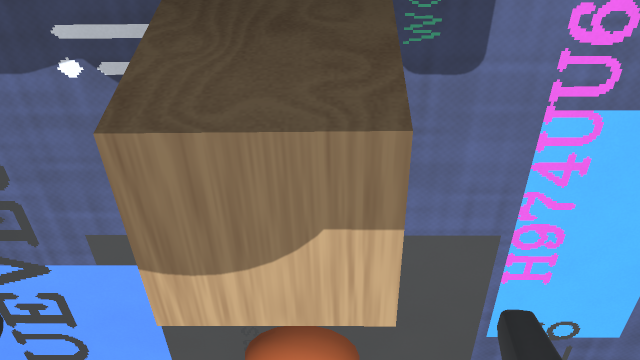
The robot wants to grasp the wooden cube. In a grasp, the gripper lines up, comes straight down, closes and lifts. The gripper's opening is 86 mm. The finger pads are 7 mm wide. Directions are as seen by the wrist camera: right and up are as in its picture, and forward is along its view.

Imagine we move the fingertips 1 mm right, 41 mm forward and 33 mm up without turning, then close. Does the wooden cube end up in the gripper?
Yes.

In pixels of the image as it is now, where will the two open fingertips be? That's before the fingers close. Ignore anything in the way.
(92, 138) and (452, 140)

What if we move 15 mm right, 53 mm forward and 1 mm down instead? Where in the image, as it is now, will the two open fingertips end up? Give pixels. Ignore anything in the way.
(164, 272) and (497, 275)
